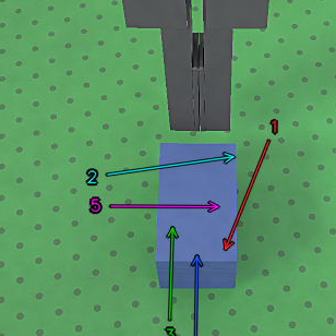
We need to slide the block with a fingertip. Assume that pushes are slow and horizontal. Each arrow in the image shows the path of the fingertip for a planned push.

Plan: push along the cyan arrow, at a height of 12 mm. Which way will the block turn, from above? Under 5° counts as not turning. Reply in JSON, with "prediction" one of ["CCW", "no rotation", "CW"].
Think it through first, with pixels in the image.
The push goes from [107, 174] to [233, 156].
In the image, it goes mostly right.
The center of mass is at [197, 216].
The push's line passes above the center of mass.
Pushing right, above the center of mass, turns it clockwise.
Answer: {"prediction": "CW"}
